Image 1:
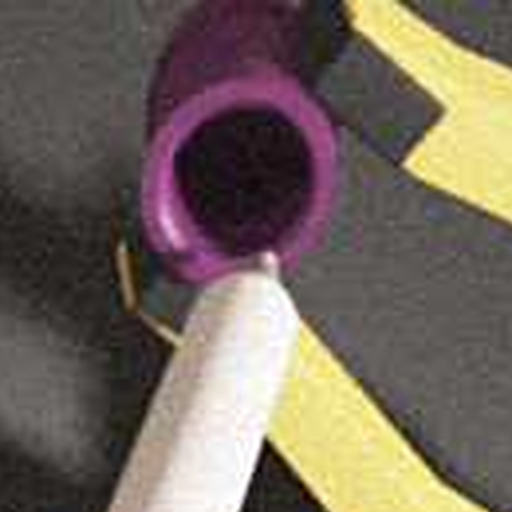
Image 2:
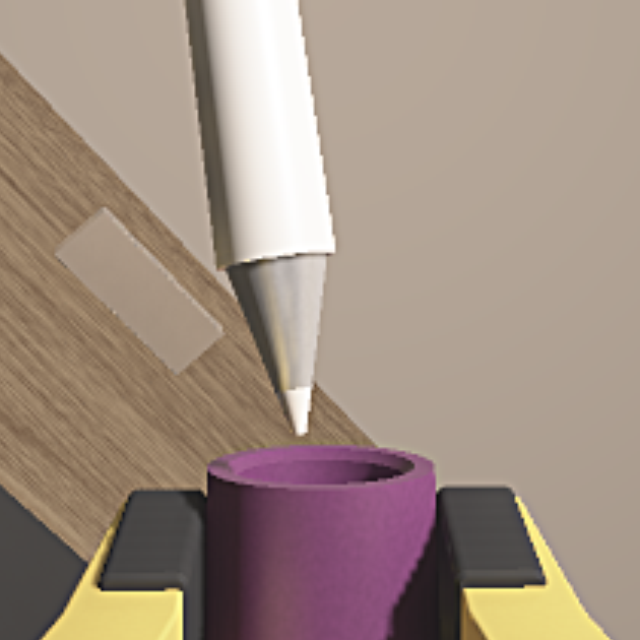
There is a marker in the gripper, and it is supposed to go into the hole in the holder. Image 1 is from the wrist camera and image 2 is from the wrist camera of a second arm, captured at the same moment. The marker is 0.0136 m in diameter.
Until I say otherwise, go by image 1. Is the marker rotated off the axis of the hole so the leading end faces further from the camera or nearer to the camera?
nearer

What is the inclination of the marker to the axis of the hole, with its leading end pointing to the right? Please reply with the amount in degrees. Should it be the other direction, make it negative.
9

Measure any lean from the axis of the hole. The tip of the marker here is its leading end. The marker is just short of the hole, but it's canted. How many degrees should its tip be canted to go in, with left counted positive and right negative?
+9°
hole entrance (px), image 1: (236, 189)
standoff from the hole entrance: 4.6 mm
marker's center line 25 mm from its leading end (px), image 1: (231, 354)
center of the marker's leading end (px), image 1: (267, 257)
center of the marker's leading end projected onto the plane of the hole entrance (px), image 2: (299, 479)
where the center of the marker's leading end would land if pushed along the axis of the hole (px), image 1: (268, 243)
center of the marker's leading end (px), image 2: (299, 433)
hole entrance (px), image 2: (320, 464)

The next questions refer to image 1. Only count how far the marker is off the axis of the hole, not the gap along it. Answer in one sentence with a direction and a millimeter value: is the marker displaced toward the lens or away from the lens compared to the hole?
It is displaced 7.1 mm away from the lens.
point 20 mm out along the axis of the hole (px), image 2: (319, 281)

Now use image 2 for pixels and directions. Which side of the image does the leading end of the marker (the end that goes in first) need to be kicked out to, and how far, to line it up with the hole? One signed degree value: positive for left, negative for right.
8°

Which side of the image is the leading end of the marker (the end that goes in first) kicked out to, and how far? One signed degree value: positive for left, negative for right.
-8°
